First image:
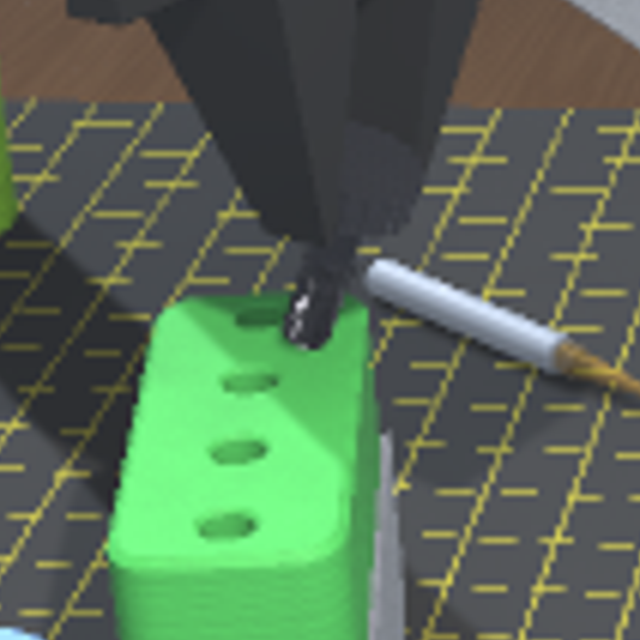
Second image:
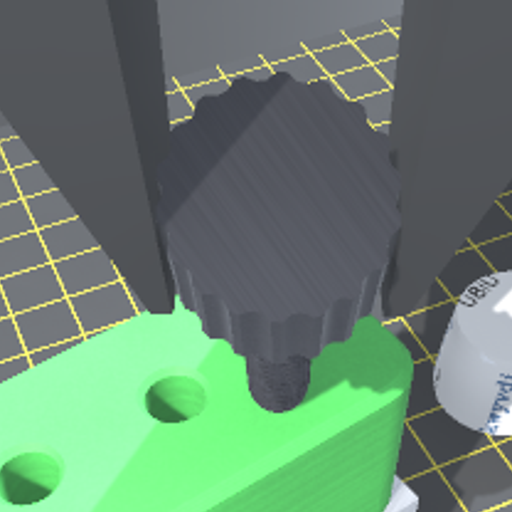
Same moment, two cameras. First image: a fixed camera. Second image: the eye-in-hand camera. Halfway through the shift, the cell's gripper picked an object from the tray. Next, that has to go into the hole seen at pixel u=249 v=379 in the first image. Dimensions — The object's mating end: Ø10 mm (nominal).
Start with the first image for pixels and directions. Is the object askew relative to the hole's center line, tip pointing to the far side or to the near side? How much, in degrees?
Far side, 14 degrees

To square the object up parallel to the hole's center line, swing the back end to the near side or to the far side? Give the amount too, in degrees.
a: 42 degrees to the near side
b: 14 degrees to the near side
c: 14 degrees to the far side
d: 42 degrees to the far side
c

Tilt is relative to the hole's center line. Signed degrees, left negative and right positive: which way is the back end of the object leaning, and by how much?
+19°

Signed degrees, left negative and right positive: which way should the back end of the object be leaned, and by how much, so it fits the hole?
-19°

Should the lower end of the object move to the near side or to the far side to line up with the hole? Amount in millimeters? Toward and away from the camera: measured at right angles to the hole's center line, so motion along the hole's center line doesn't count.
Near side, 12.6 mm

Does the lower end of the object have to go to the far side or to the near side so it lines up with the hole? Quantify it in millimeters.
Near side, 12.6 mm

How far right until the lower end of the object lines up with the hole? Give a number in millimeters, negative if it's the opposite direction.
-11.6

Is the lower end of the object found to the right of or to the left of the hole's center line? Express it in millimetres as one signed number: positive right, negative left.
+11.6
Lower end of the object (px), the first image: (305, 333)
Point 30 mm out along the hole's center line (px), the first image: (233, 235)
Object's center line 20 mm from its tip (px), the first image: (332, 253)
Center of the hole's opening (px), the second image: (174, 394)
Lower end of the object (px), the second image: (278, 383)
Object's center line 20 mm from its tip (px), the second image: (278, 317)
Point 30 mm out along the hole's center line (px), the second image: (127, 203)
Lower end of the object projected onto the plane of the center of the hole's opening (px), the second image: (278, 392)
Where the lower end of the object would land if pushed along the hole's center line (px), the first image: (306, 342)
